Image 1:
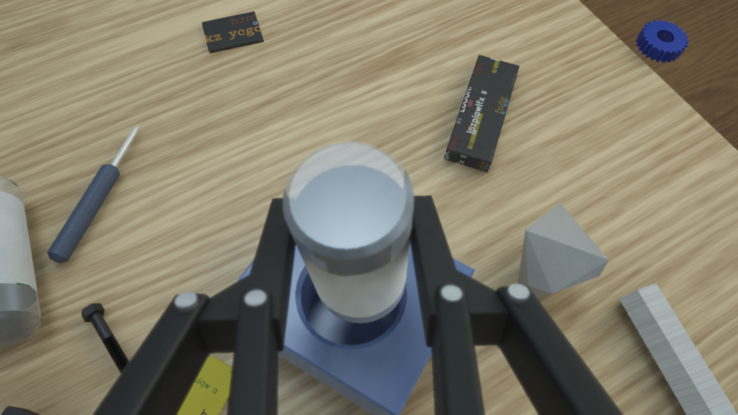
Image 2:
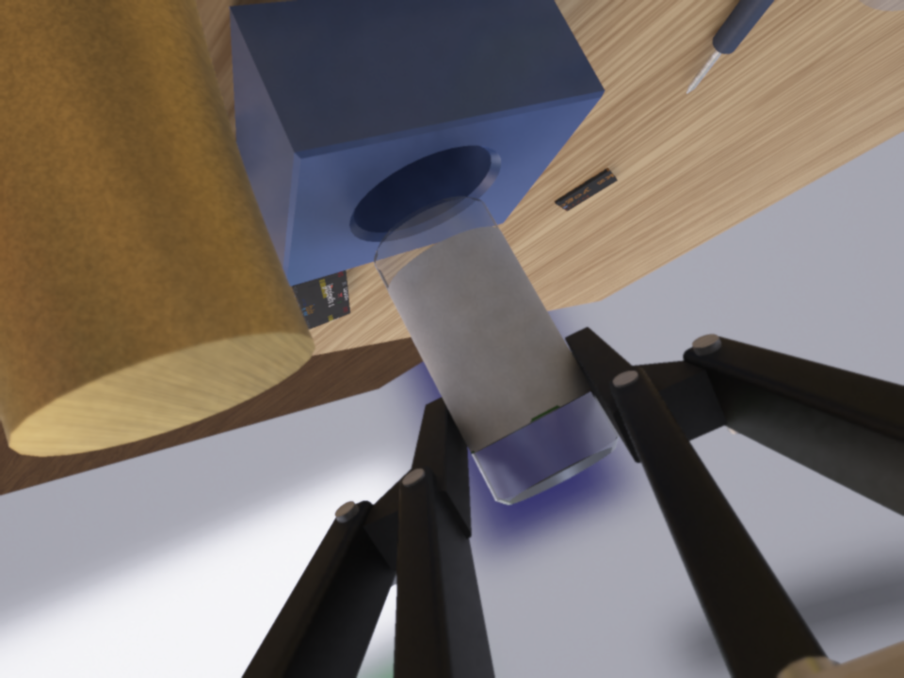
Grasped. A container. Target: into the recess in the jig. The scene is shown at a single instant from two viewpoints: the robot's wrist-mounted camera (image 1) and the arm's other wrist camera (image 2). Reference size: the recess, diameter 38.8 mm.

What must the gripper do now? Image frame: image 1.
Swing the container's rear end 3.1 degrees to the right, pivoting on its leading end. Shift the container 3.7 mm to the left and 2.6 mm nearer to the camera. Then slide it straight in.

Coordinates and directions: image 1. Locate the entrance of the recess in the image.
(351, 292)

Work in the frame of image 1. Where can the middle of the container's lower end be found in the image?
(360, 280)

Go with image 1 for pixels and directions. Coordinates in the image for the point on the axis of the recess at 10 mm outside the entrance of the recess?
(351, 284)

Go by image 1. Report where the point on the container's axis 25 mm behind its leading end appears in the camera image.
(357, 257)

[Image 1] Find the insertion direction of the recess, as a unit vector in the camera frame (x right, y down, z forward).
[-0.02, 0.45, 0.89]

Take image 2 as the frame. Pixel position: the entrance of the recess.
(426, 198)

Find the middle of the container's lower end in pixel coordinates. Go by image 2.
(427, 230)

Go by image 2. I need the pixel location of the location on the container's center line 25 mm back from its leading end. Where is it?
(472, 312)

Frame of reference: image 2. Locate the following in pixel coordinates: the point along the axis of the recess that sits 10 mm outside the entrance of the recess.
(442, 231)

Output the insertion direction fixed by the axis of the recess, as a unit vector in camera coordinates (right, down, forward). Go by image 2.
[-0.42, -0.89, 0.17]

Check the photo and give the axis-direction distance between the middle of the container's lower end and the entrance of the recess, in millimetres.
7.0

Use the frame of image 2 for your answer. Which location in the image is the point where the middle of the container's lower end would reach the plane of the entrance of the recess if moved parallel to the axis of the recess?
(416, 208)

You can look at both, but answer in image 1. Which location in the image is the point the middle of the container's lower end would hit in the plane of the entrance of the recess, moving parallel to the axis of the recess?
(360, 286)
